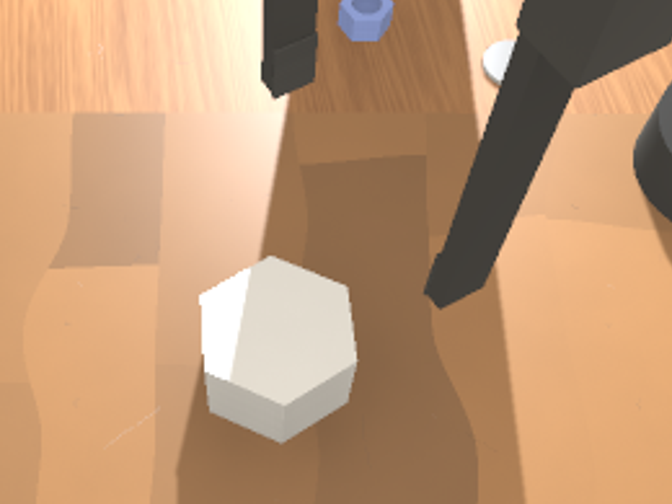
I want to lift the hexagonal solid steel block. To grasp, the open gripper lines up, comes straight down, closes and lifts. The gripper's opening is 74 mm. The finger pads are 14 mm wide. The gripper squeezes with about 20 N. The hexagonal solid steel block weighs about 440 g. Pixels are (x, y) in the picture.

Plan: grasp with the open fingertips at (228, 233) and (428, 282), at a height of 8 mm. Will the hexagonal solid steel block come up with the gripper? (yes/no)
no
